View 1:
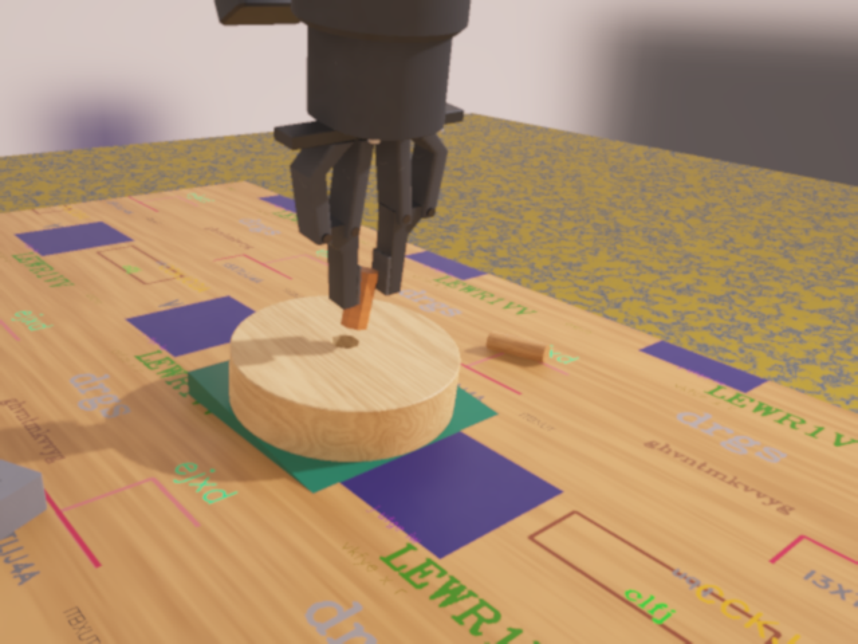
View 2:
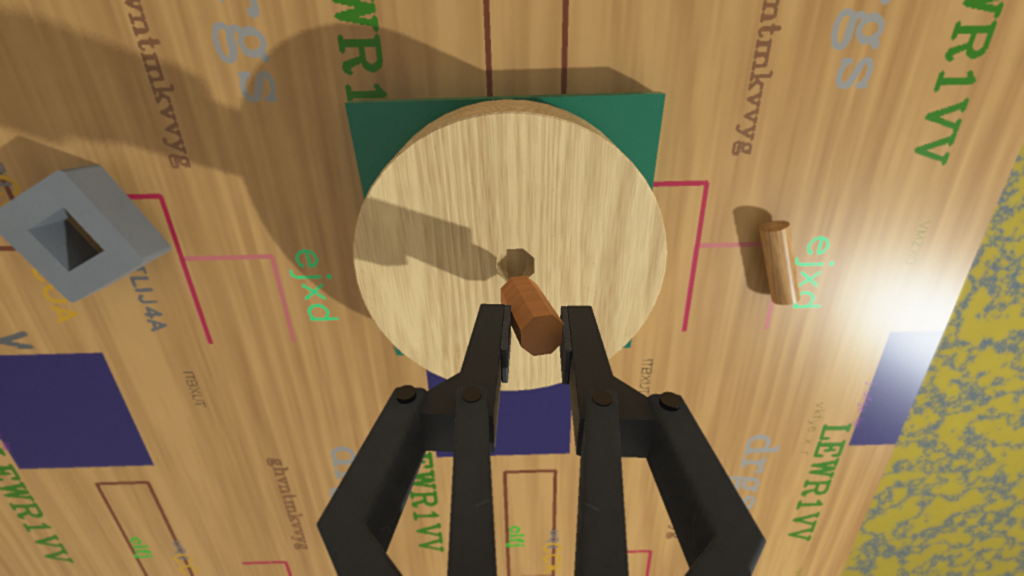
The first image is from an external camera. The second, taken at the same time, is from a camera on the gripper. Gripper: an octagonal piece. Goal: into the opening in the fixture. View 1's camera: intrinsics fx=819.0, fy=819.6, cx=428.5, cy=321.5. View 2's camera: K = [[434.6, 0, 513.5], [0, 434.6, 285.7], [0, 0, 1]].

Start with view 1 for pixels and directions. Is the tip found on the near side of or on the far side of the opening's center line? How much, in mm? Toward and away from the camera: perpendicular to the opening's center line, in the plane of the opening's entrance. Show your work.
View 1: tip at [354, 325], opening at [345, 341]
View 2: tip at [519, 293], opening at [515, 266]
Let g be the gap along the axis, d the offset away from view 1's camera, and s the offset to the right in view 1
s ≈ 3.7 mm
In view 1 it looks 8.1 mm out along the axis: 0.87 g + 0.49 d = 8.1
In view 2 it looks 9.6 mm out along the axis: 0.46 g - 0.68 d + 0.57 s = 9.6
Solving: g = 11.2 mm, d = -3.4 mm
=> 3.4 mm to the near side

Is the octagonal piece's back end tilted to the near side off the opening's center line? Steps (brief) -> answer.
If it were straight, the octagonal piece would be seen about 62° from end-on
It's seen about 74° from end-on
Its back end leans 74 - 62 = 12° to the far side, so its tip points to the near side
=> No

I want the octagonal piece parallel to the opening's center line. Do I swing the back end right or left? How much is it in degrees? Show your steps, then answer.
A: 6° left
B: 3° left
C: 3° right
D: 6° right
Tip at [354, 325]
20 mm back along its center line: [361, 287]
If it were straight, that would be at [357, 289]
The difference has a component of 4.4 px right
At about 2.07 px/mm, that's 4.4 / 2.07 = 2.1 mm
Its back end leans asin(2.1 / 20) = 6° that way, so its tip points left
=> A
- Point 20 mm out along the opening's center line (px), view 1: [348, 306]
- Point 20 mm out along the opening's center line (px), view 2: [517, 294]
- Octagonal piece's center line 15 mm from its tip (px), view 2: [530, 313]
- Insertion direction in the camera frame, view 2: [-0.02, -0.50, 0.86]
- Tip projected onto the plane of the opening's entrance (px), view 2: [518, 278]
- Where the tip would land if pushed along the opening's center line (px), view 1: [352, 345]

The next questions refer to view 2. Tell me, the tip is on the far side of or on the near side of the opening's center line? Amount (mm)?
5.0 mm to the far side

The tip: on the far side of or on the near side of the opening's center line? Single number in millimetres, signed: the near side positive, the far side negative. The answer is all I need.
-5.0

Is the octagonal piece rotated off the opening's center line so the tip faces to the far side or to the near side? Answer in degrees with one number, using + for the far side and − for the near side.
5
